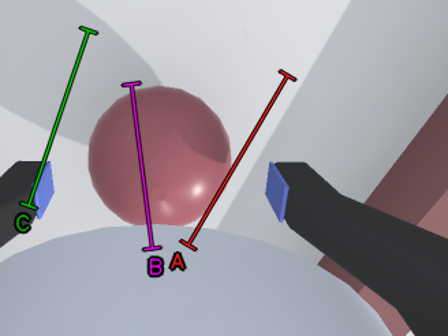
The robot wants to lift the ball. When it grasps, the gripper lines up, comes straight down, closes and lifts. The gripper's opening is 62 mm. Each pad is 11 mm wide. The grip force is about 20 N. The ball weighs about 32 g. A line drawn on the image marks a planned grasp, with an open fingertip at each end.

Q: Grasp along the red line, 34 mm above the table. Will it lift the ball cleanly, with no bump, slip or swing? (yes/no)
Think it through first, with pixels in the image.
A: Open fingertips: [188, 245] and [287, 75]
Way in: clear.
The fingers overlap it by 8 mm from their tips.
They meet a corner or a slope.
That's too steep for friction to hold.
Answer: no
